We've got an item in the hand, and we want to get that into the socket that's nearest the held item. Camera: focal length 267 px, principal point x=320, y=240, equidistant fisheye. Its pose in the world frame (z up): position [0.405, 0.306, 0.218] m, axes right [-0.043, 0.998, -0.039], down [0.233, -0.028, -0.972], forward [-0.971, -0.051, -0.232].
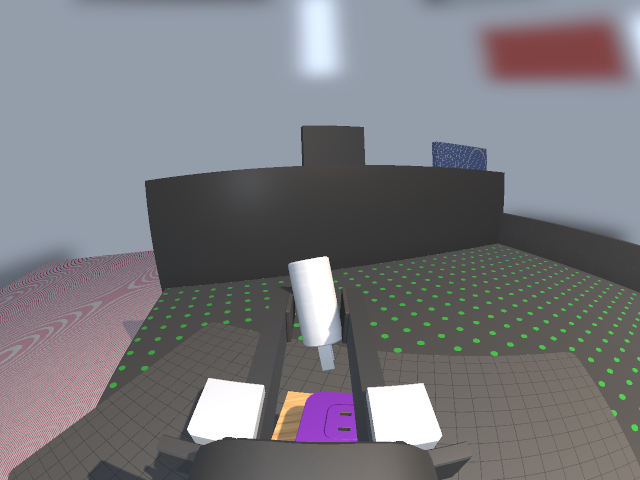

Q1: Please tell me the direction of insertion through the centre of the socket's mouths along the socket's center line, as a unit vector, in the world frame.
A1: [0.00, 0.00, -1.00]
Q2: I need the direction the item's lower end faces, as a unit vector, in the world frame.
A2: [0.31, 0.16, -0.93]
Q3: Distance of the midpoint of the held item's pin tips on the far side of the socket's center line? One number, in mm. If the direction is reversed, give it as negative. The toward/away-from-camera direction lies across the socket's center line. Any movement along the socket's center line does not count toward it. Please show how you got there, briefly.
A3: Lower end at x=328, y=365, socket at x=344, y=421
Gap along the axis ≈ 45.1 mm
Pushed straight in, it lands at x=330, y=416
Its miss has a component of 5.2 px farther from the camera
Scale that way ≈ 1.17 px/mm
Offset = 5.2 / 1.17 = 4.4 mm
So: 4.4
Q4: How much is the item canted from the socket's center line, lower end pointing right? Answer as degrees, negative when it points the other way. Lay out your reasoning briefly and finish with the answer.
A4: Lower end at x=328, y=365
50 mm back along its center line: x=311, y=275
If it were straight, that would be at x=326, y=281
The difference has a component of 17.0 px left
At about 2.04 px/mm, that's 17.0 / 2.04 = 8.3 mm
Its top leans asin(8.3 / 50) = 10° that way, so its lower end points right
So: 10
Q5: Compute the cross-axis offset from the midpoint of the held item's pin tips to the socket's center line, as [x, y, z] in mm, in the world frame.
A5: [4.5, 8.9, 0.0]
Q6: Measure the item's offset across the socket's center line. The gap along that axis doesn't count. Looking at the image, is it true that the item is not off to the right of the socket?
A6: Yes
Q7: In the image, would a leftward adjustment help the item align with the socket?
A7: No
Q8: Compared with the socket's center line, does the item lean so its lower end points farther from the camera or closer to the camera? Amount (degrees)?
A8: 19° closer
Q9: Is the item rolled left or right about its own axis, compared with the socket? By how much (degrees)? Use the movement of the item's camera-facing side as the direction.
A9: 8° right
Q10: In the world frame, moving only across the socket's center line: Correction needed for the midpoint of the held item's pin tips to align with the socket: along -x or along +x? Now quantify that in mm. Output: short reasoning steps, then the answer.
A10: Move right ≈ 9.0 mm, along [0.01, 1.00, 0.00]
Move farther from the camera ≈ -4.4 mm, along [-1.00, 0.01, 0.00]
x: 9.0 × 0.01 + -4.4 × -1.0 = 4.5 mm
So: 4.5 mm +x
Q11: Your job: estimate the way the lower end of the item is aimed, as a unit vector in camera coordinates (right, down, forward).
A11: [0.19, 0.98, -0.10]
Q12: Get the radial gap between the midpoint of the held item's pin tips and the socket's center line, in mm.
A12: 10.0
